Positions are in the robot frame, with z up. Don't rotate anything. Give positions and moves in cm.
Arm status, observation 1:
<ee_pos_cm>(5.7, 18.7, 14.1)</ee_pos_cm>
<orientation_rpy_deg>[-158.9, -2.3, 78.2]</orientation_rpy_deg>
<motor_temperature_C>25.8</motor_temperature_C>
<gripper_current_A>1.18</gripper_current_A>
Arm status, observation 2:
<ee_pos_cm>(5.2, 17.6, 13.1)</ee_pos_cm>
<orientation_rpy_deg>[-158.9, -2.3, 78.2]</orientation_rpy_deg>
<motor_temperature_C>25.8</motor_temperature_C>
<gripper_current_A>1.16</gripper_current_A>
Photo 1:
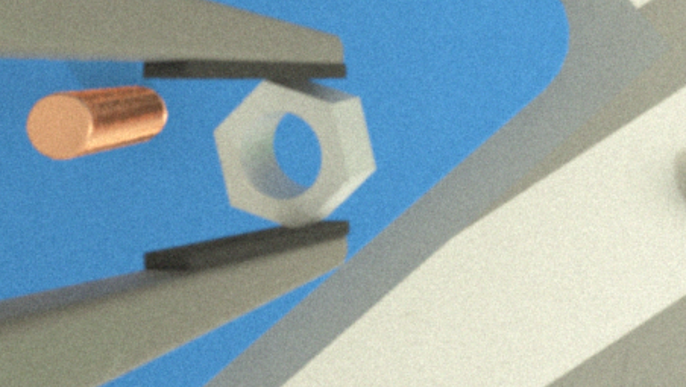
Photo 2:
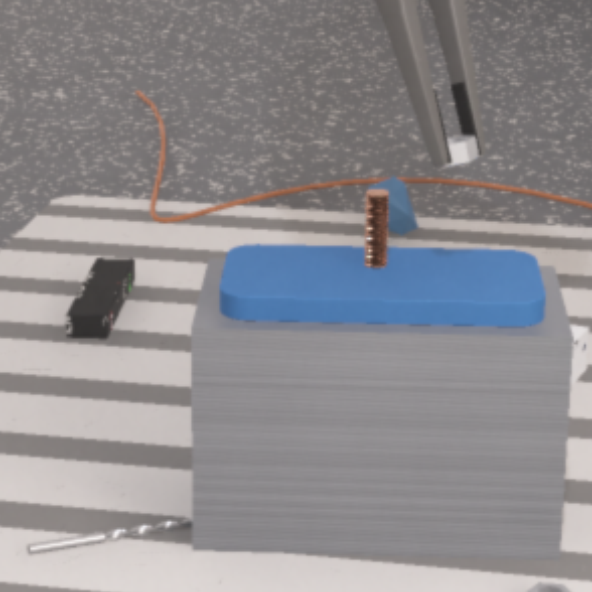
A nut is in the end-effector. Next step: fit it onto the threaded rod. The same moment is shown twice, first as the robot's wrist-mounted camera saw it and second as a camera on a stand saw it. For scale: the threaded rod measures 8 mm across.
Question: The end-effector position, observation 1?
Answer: (5.7, 18.7, 14.1)
